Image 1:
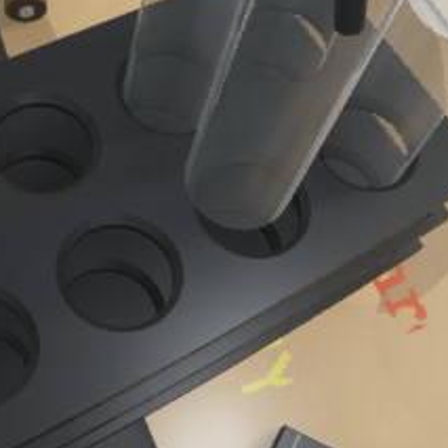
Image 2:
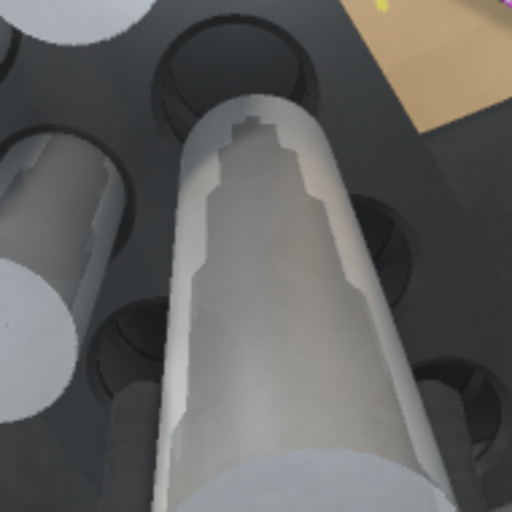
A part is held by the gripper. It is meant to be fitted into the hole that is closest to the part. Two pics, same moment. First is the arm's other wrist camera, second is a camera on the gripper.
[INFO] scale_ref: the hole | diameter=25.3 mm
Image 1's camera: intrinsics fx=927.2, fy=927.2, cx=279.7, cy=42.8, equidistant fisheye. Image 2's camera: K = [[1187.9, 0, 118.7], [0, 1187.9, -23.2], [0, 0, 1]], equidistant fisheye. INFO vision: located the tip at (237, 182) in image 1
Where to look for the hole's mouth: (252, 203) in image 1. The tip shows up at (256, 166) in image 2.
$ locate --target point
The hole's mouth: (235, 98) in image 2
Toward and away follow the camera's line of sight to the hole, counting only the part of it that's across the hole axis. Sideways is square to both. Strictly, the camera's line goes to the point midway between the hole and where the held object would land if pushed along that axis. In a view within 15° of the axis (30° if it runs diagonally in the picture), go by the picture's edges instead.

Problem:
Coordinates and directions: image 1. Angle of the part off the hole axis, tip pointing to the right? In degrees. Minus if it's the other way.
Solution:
0
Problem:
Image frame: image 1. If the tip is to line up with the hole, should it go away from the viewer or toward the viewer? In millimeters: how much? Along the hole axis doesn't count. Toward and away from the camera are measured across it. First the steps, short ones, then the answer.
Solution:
Image 1: tip at (237, 182), hole at (252, 203)
Image 2: tip at (256, 166), hole at (235, 98)
Let g be the gap along the axis, d the offset away from image 1's camera, and s the offset to the right in image 1
s ≈ -5.3 mm
In image 1 it looks 2.7 mm out along the axis: 0.5 g + 0.86 d + 0.02 s = 2.7
In image 2 it looks 3.5 mm across the axis (right is positive): -0.9 d + 0.43 s = 3.5
Solving: g = 16.7 mm, d = -6.4 mm
Final answer: 6.4 mm away
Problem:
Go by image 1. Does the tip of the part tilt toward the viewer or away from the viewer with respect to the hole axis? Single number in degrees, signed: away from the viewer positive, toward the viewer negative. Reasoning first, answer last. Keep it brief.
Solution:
If it were straight, the part would be seen about 31° from end-on
It's seen about 29° from end-on
Its rear end leans 31 - 29 = 2° toward the viewer, so its tip points away from the viewer
Final answer: 2
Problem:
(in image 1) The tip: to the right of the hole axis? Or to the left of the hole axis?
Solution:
Left
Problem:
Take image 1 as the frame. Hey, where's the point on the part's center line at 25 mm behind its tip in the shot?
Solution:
(262, 126)
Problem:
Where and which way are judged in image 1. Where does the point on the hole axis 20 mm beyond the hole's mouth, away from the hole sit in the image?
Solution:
(273, 163)
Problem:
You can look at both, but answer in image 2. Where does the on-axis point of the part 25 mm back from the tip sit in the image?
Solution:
(263, 218)
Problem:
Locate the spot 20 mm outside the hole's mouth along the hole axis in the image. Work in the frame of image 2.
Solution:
(234, 126)
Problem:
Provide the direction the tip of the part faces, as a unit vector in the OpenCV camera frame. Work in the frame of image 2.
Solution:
[0.07, -0.13, 0.99]
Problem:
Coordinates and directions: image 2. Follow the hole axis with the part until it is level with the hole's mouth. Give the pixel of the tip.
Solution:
(255, 140)
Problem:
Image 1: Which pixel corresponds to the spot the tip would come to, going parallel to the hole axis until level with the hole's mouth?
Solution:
(222, 214)
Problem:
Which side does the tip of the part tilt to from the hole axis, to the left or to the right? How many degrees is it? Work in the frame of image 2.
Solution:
1 degree left
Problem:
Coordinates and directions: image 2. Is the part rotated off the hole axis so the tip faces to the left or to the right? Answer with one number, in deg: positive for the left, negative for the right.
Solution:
1
